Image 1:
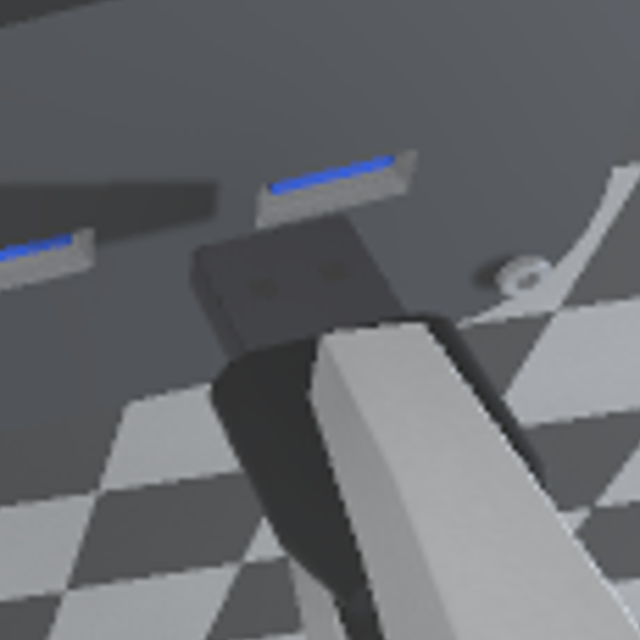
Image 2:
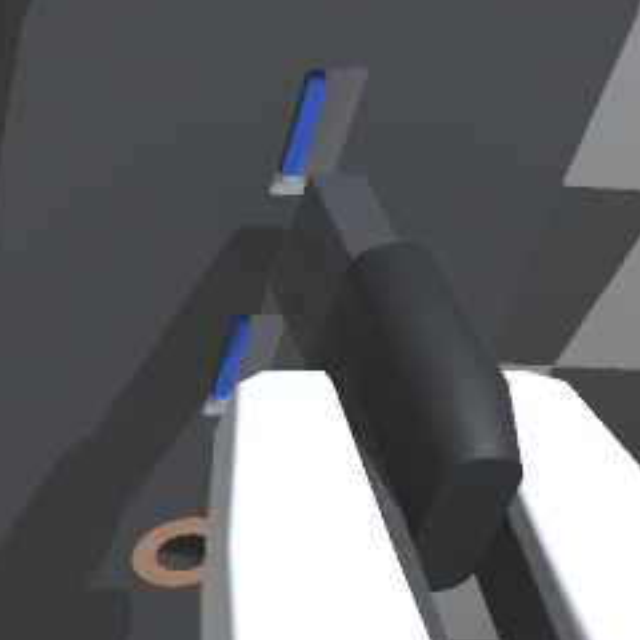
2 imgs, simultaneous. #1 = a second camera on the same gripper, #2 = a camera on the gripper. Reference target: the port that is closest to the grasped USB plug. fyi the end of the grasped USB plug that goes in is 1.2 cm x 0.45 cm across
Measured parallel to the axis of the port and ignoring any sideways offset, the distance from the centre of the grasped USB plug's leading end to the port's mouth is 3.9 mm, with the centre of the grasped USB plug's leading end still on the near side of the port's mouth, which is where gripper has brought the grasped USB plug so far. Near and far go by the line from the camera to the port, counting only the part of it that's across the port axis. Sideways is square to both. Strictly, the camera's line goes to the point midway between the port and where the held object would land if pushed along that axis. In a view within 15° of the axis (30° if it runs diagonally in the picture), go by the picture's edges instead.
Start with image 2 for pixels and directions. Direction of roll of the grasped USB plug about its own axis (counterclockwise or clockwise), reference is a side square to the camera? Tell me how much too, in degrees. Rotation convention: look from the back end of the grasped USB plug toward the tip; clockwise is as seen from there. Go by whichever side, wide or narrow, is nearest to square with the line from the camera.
Clockwise, 33.3°

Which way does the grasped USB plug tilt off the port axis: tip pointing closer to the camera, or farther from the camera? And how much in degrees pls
Farther, 0.1°

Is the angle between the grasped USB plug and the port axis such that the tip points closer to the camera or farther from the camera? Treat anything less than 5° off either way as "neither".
neither

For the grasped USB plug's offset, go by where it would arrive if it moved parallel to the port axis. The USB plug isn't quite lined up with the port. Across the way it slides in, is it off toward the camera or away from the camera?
away

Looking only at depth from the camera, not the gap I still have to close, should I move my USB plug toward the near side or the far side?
Toward the near side.

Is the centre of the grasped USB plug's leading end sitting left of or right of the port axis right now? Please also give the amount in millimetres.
Left, 3 mm

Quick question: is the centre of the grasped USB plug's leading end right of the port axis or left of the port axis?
Left
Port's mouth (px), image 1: (335, 189)
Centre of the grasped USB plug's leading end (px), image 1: (265, 248)
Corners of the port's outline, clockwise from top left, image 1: (260, 187), (418, 148), (409, 192), (255, 229)
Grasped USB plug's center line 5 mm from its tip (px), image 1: (291, 293)
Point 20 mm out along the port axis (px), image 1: (450, 375)
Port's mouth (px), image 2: (317, 133)
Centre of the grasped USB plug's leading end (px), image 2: (315, 231)
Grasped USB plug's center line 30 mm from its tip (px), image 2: (448, 505)
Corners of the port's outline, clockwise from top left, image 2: (307, 69), (369, 68), (327, 193), (269, 194)
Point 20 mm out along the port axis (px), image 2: (402, 296)
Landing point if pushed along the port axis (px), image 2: (301, 202)
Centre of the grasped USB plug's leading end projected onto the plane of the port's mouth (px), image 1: (247, 214)

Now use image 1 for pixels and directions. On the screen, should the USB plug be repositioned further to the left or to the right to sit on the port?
It should be repositioned further to the right.

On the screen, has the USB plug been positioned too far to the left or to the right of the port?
It has been positioned too far to the left.
